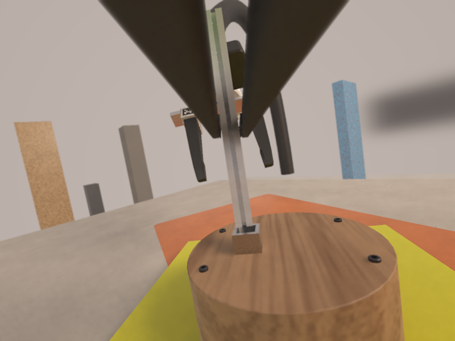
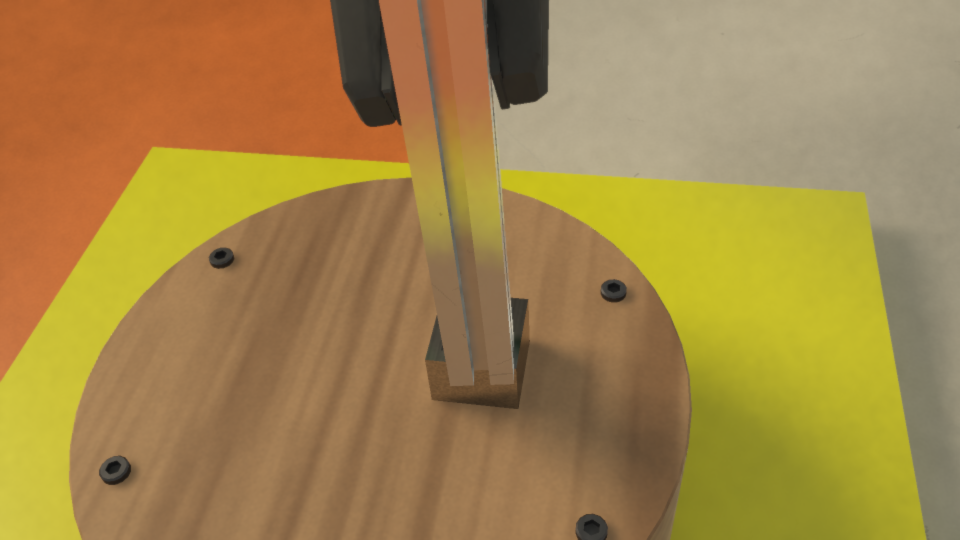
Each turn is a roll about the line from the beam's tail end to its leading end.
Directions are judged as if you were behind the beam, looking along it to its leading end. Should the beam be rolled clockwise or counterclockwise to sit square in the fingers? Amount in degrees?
1 deg counterclockwise
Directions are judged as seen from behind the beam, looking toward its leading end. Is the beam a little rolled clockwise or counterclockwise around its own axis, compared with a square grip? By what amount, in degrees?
1 deg clockwise
